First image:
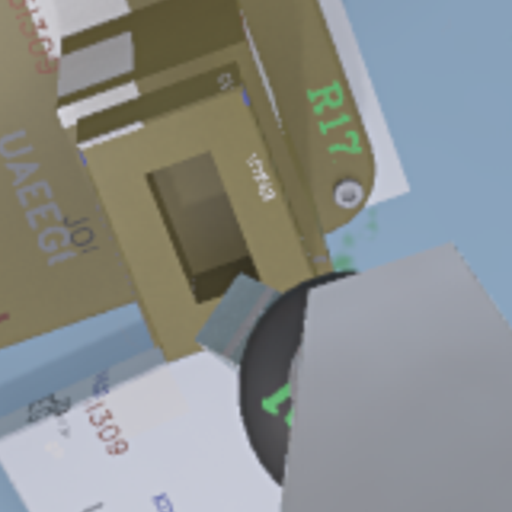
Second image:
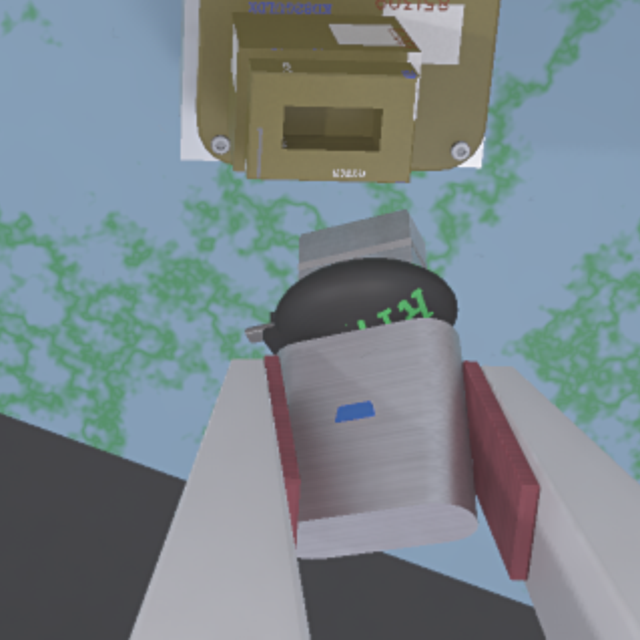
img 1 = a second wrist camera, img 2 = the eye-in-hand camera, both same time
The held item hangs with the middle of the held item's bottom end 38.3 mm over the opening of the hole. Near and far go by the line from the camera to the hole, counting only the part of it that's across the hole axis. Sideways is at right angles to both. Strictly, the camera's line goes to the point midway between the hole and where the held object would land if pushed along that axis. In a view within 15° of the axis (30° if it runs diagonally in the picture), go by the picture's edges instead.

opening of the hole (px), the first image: [203, 228]
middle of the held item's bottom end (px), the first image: [270, 350]
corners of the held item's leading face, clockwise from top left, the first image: [238, 275], [343, 361], [301, 423], [194, 338]
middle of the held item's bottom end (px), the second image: [361, 236]
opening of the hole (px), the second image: [332, 129]
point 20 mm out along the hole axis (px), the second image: [346, 165]
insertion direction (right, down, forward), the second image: [0.02, -0.33, 0.94]
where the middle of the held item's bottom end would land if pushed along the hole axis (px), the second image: [332, 156]
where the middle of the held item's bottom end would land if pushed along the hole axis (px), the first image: [244, 210]
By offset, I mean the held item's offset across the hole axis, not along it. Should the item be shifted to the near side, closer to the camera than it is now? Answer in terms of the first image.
No
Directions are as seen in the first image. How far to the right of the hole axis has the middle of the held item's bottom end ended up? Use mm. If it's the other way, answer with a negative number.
+5.2
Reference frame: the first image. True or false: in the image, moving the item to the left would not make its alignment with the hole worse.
True
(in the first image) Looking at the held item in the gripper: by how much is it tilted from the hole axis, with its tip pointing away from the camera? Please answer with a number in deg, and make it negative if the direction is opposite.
+2
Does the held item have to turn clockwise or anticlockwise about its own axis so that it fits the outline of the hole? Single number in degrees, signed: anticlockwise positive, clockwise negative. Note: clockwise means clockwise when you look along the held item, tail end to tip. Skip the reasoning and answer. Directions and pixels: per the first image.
-27
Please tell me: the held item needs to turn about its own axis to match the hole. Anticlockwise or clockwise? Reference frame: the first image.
clockwise
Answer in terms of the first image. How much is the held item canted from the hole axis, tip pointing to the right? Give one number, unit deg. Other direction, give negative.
-28
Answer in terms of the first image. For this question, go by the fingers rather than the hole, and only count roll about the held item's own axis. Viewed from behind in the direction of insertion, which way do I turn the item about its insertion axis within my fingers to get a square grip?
Clockwise
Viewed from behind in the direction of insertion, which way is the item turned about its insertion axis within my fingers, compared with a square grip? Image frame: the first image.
Anticlockwise
